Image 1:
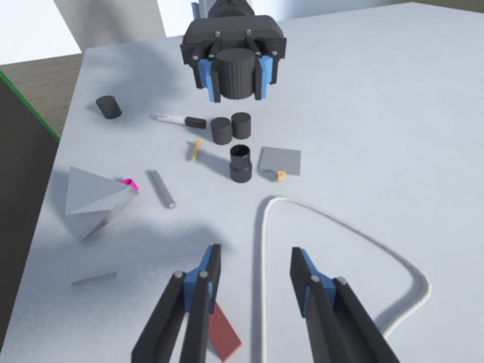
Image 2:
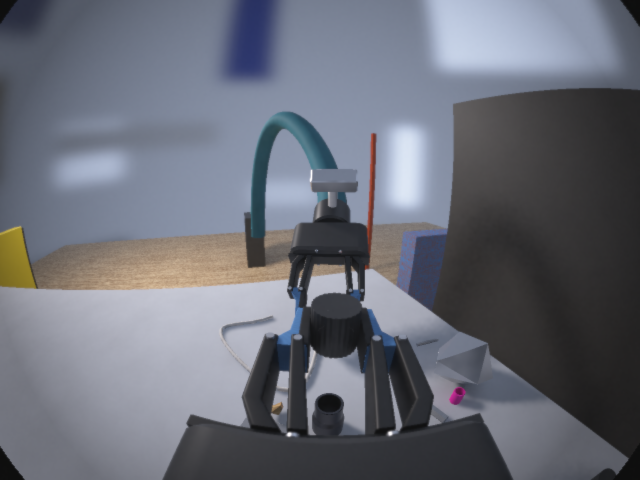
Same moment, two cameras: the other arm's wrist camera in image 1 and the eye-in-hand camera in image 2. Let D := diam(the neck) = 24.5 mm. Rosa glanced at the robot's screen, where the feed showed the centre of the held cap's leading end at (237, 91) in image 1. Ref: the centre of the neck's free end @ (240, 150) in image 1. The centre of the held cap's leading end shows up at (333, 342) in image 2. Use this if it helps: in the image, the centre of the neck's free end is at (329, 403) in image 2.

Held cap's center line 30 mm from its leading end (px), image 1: (235, 55)
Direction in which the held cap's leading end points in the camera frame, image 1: [0.04, 0.66, 0.75]
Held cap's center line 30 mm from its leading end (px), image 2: (336, 305)
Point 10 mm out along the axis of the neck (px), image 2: (329, 396)
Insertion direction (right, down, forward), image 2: [-0.02, 0.97, 0.25]
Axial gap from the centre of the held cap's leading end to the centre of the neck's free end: 71 mm
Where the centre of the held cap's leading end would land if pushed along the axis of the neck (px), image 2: (329, 402)
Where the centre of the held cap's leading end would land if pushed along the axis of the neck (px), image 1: (240, 150)
